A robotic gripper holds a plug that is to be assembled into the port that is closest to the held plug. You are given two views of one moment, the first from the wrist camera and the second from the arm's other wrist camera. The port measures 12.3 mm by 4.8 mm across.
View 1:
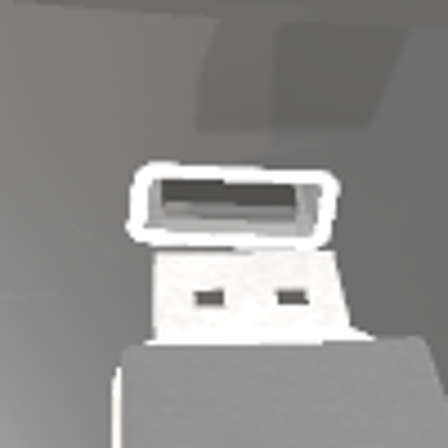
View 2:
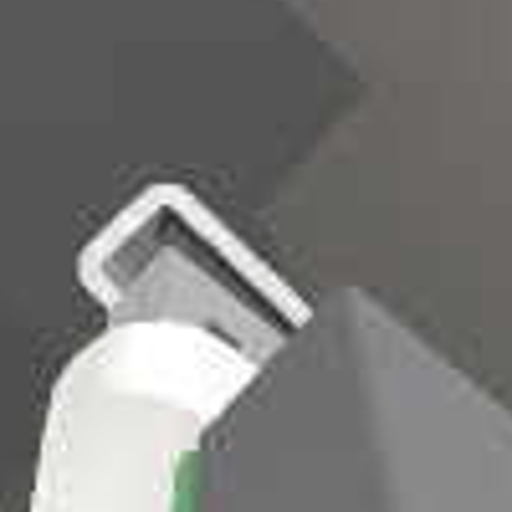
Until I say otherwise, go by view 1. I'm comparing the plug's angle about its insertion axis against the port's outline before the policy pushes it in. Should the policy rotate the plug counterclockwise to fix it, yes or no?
No.
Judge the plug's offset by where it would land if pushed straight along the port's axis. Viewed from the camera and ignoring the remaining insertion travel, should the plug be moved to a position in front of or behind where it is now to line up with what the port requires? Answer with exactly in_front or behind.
in_front
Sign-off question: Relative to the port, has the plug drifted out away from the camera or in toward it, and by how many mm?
Out away from the camera, 1 mm
